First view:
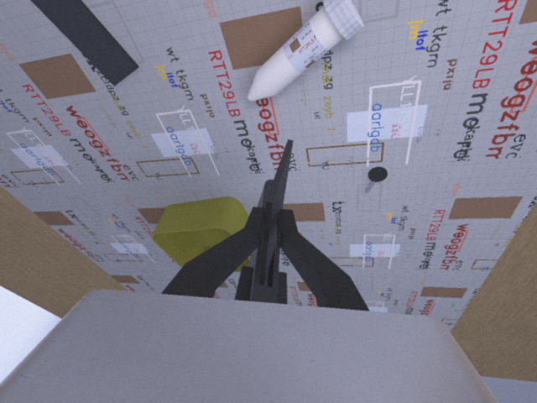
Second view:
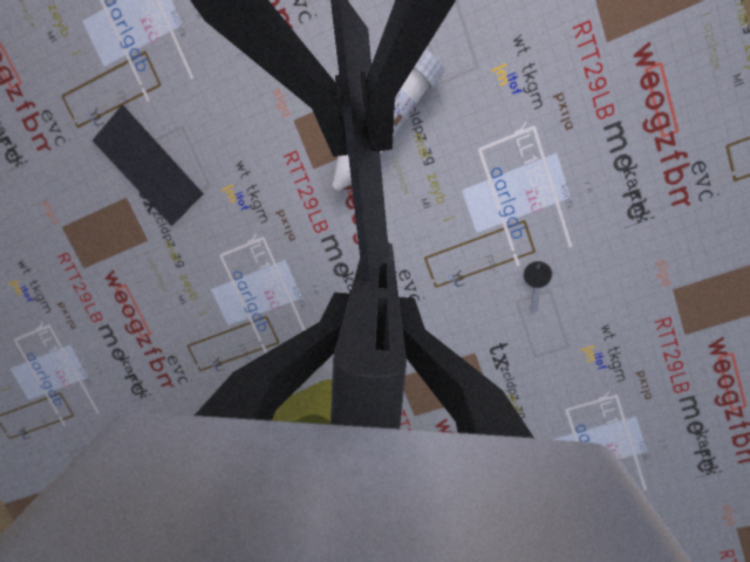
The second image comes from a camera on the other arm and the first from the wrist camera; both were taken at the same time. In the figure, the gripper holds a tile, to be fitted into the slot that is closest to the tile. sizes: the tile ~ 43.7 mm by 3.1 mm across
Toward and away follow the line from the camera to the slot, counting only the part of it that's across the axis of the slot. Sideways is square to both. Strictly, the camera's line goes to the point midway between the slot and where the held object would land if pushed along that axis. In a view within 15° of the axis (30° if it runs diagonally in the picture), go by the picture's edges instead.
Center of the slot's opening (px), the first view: (271, 259)
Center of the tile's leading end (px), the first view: (269, 258)
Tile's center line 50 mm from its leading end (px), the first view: (274, 222)
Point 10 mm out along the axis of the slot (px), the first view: (274, 253)
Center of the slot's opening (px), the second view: (382, 273)
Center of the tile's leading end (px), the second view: (377, 266)
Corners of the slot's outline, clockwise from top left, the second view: (379, 262), (386, 262), (387, 288), (378, 287)
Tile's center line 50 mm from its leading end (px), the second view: (365, 148)
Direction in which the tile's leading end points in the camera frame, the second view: [0.10, 0.96, 0.28]
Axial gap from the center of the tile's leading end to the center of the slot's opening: 4 mm
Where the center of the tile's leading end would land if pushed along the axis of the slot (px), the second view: (376, 274)
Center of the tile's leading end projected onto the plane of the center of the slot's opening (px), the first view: (268, 260)
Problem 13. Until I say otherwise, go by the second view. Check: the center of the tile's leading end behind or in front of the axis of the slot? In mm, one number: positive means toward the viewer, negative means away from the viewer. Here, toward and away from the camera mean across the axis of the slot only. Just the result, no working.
+2
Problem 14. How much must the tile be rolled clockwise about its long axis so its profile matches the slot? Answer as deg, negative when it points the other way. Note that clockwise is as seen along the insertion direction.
-11
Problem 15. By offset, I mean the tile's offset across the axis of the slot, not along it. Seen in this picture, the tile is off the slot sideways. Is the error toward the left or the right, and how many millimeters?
Toward the left, 3 mm
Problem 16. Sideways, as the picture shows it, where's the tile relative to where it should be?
Too far left
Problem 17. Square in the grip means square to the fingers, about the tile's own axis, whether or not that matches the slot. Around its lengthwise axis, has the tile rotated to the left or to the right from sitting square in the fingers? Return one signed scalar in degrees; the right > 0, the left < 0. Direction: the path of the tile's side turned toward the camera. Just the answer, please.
-11
